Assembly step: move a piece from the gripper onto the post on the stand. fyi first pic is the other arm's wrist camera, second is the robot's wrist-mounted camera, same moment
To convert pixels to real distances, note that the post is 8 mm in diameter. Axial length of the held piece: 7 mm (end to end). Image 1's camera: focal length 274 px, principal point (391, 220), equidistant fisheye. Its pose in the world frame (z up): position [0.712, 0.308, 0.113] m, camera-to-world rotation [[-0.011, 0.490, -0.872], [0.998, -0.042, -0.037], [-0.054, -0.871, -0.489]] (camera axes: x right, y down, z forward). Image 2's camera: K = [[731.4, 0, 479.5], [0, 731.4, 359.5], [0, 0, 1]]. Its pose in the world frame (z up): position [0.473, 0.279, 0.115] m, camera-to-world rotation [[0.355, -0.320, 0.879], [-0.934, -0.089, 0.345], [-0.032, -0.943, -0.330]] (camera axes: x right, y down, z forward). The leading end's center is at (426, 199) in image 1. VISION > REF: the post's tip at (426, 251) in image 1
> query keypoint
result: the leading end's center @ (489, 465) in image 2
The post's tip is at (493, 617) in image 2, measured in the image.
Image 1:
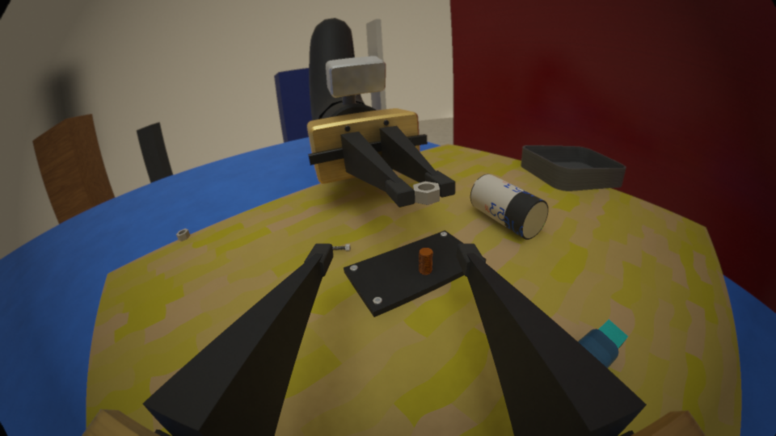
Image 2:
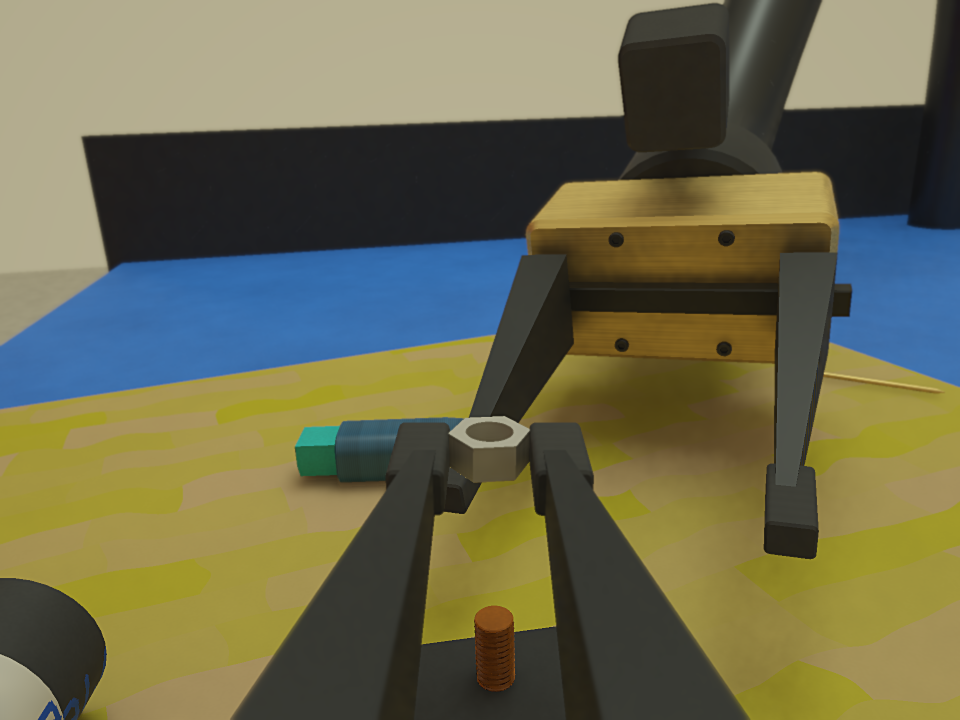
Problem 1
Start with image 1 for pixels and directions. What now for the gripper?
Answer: It's lined up and straight, so guide it straight on.
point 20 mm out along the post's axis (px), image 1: (426, 221)
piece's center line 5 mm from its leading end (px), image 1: (426, 190)
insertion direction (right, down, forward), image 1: [0.05, 0.87, 0.49]
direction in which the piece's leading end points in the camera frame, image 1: [0.09, 0.86, 0.50]
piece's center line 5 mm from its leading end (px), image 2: (489, 440)
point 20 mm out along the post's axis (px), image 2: (491, 529)
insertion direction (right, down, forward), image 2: [0.03, 0.94, 0.33]
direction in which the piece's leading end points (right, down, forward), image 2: [-0.01, 0.94, 0.33]
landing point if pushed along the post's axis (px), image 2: (493, 616)
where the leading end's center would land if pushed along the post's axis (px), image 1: (426, 251)
